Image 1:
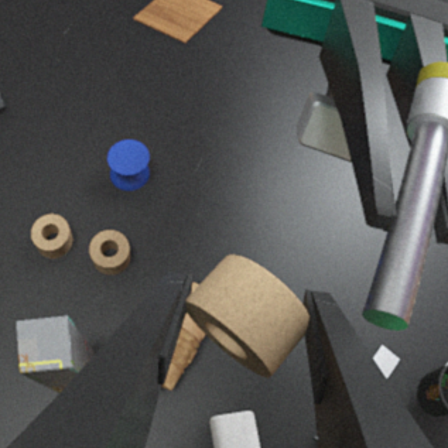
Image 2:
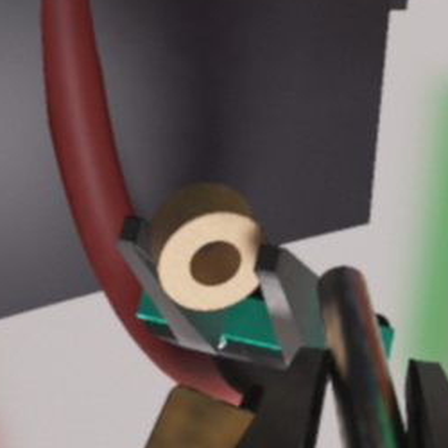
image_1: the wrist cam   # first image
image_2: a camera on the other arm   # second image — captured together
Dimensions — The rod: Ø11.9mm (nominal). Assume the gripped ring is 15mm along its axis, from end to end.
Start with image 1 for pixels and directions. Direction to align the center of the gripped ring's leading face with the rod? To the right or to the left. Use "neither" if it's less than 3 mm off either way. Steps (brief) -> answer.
Leading end at [266, 293], rod at [384, 320]
Gap along the axis ≈ 4.3 mm
Pushed straight on, it lands at [273, 278]
Its miss has a component of 119.9 px to the left
Scale that way ≈ 4.08 px/mm
Offset = 119.9 / 4.08 = 29.4 mm
Final answer: right

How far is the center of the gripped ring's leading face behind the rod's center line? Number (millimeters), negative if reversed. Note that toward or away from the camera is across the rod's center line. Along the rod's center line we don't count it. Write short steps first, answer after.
Image 1: leading end at [266, 293], rod at [384, 320]
Image 2: leading end at [215, 263], rod at [341, 286]
Let g be the gap along the axis, d the offset away from image 1's camera, and s the offset to the right in image 1
s ≈ -29.4 mm
In image 1 it looks 2.1 mm out along the axis: 0.94 g + 0.35 d + 0.05 s = 2.1
In image 2 it looks 11.0 mm out along the axis: 0.6 g + 0.73 d - 0.33 s = 11.0
Solving: g = 4.5 mm, d = -1.9 mm
Final answer: -1.9

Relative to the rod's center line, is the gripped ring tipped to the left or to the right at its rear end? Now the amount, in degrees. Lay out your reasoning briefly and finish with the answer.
Leading end at [266, 293]
10 mm back along its center line: [240, 324]
If it were straight, that would be at [251, 330]
The difference has a component of 12.2 px to the left
At about 4.21 px/mm, that's 12.2 / 4.21 = 2.9 mm
Its rear end leans asin(2.9 / 10) = 17° that way, so its leading end points to the right
Final answer: 17 degrees left

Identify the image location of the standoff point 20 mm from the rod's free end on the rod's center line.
[360, 397]

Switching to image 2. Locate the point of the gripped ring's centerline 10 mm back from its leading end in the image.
[205, 241]

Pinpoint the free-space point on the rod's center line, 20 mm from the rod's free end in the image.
[332, 241]

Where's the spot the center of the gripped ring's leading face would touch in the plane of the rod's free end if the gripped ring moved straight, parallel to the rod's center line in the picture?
[214, 274]
